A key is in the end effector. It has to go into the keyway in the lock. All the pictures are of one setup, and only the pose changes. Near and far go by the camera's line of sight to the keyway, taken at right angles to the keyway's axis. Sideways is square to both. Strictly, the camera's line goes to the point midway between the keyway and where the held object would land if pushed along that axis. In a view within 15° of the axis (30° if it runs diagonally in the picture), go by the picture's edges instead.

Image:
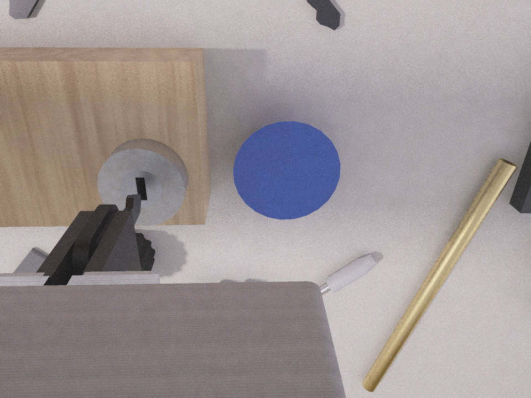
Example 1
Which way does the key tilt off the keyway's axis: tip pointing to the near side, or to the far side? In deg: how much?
0°
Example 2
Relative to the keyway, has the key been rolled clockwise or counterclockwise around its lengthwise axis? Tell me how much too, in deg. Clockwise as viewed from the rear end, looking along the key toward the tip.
0°
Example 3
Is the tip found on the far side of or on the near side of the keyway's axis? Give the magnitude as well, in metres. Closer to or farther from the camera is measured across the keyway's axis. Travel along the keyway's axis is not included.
0.0000 m
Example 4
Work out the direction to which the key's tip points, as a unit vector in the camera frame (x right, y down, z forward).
[-0.04, -0.46, 0.89]

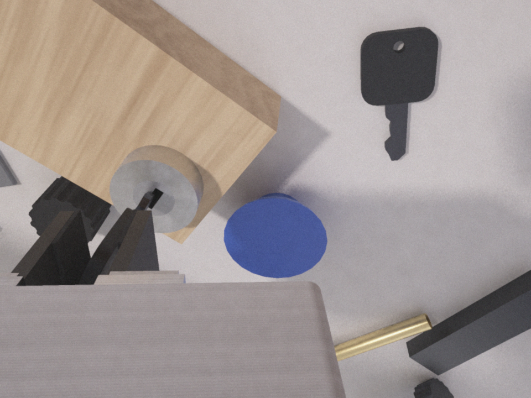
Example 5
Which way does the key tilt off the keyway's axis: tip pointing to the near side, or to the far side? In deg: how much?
Far side, 5°
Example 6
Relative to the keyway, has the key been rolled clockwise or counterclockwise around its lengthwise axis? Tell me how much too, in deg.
Counterclockwise, 8°
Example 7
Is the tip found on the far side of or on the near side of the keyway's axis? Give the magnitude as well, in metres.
Near side, 0.0007 m
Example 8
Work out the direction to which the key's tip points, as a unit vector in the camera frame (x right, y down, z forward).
[0.08, -0.48, 0.87]

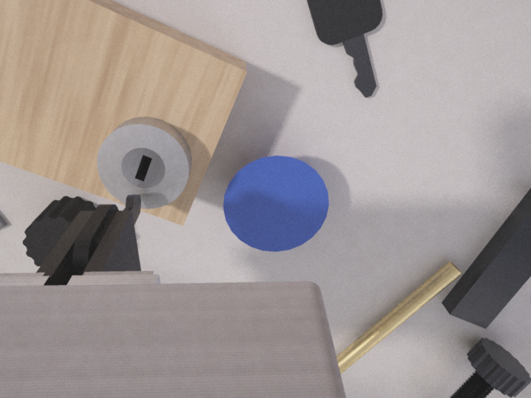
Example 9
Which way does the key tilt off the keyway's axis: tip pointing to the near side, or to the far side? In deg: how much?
Near side, 4°
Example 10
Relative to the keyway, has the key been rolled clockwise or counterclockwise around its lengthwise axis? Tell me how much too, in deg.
Counterclockwise, 24°
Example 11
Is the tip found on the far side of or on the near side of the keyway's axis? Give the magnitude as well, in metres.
Far side, 0.0092 m
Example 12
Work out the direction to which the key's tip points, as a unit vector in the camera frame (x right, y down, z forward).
[-0.04, -0.46, 0.89]

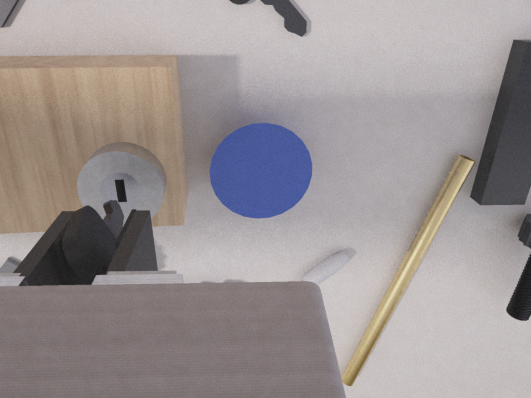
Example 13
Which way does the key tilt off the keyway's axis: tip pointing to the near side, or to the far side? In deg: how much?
Far side, 6°
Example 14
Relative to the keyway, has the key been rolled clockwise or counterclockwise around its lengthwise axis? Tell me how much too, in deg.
Counterclockwise, 24°
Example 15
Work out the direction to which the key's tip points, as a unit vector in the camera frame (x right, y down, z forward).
[-0.24, -0.38, 0.89]

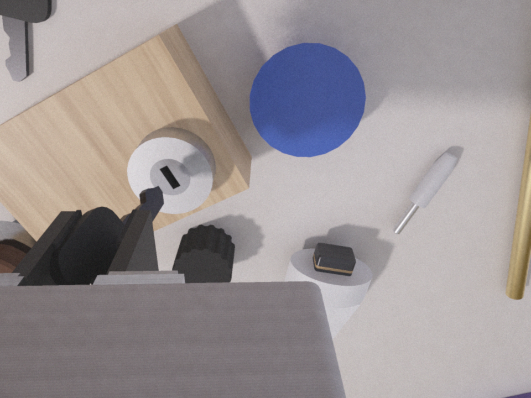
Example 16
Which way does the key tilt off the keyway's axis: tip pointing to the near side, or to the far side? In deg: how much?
Near side, 9°
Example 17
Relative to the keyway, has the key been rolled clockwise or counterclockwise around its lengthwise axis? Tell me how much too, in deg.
Clockwise, 1°
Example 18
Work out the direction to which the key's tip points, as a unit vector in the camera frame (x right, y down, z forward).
[0.15, -0.55, 0.82]

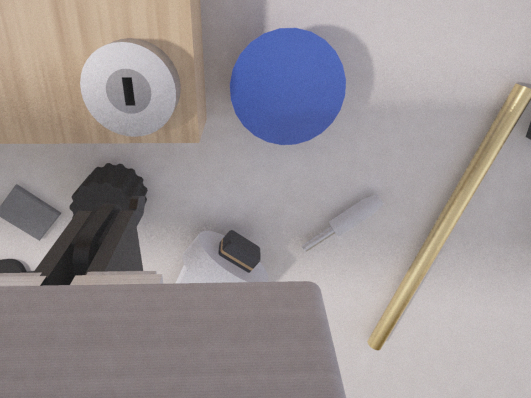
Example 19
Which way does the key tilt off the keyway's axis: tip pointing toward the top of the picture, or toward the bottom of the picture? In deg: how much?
Down, 1°
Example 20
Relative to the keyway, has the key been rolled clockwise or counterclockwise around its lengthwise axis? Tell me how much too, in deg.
Clockwise, 3°
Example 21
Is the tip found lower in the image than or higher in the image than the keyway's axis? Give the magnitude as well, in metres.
Lower, 0.0337 m
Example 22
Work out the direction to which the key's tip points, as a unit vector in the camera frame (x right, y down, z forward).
[0.00, -0.44, 0.90]

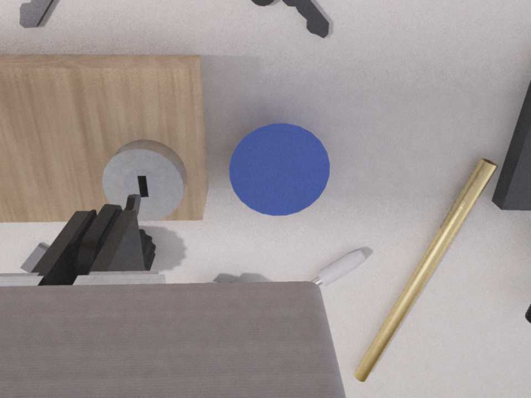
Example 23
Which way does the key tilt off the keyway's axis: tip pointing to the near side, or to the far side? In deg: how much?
0°
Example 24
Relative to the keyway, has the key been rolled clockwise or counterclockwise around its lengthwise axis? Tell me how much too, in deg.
Clockwise, 7°
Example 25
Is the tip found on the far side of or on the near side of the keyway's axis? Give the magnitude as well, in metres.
Near side, 0.0046 m
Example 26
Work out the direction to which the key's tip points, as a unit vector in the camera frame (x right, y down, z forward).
[-0.04, -0.46, 0.89]

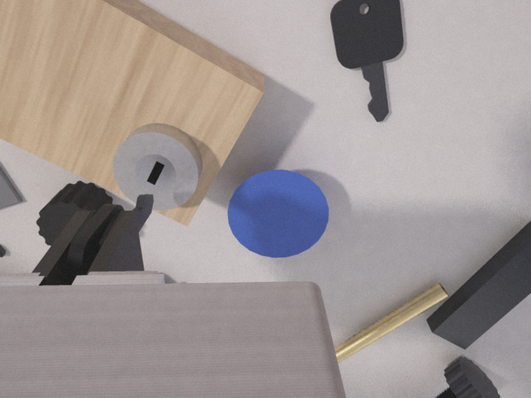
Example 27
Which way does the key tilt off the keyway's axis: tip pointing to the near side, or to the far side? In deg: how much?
Near side, 2°
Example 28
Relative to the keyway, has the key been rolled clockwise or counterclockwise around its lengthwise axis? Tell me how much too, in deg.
Counterclockwise, 27°
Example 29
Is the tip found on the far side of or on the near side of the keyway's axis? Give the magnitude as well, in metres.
Far side, 0.0038 m
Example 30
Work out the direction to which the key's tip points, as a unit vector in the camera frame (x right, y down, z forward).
[0.08, -0.46, 0.88]
